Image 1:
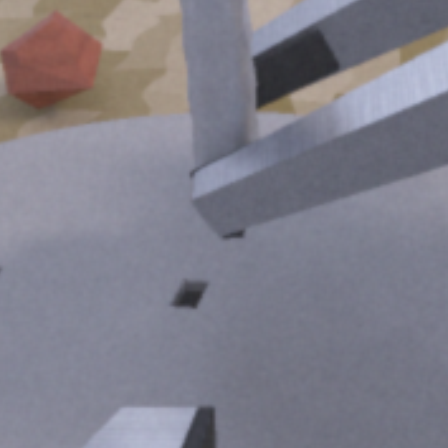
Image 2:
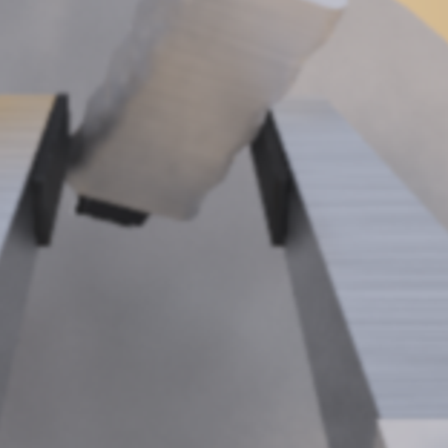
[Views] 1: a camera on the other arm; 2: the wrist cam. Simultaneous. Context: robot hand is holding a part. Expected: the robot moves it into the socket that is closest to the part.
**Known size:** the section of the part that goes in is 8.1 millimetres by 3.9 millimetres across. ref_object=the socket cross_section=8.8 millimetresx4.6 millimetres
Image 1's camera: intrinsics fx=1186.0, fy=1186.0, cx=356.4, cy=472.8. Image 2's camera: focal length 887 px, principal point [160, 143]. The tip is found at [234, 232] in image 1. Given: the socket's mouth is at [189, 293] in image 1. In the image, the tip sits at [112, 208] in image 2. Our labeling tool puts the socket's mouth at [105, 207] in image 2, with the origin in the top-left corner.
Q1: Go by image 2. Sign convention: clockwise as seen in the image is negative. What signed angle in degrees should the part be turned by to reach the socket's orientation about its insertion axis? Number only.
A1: -10
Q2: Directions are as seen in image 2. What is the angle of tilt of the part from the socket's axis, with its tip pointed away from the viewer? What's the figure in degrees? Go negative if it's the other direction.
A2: -3
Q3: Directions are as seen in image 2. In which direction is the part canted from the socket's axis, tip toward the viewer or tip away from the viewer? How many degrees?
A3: toward, 3 degrees
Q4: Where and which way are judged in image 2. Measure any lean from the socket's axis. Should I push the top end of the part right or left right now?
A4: Left
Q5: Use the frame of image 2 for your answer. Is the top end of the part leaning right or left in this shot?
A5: Right.
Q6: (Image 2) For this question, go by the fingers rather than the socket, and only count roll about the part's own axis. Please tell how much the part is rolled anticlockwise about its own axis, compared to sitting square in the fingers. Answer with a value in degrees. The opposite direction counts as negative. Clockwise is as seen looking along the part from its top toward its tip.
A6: -1
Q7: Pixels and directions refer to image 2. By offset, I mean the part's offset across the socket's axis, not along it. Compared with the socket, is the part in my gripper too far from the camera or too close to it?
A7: It's too close to the camera.
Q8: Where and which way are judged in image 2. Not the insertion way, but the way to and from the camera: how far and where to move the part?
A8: 9 mm farther from the camera
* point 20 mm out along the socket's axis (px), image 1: [177, 191]
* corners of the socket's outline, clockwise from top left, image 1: [184, 279], [208, 281], [195, 307], [170, 305]
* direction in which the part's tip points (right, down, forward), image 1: [0.03, 0.89, 0.46]
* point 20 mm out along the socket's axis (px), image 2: [123, 119]
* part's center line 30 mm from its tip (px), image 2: [208, 56]
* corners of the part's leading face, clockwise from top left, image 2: [86, 190], [140, 205], [139, 227], [84, 213]
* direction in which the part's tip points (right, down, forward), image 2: [-0.38, 0.61, 0.70]
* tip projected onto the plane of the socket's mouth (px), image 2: [102, 258]
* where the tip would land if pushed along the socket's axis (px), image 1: [240, 292]
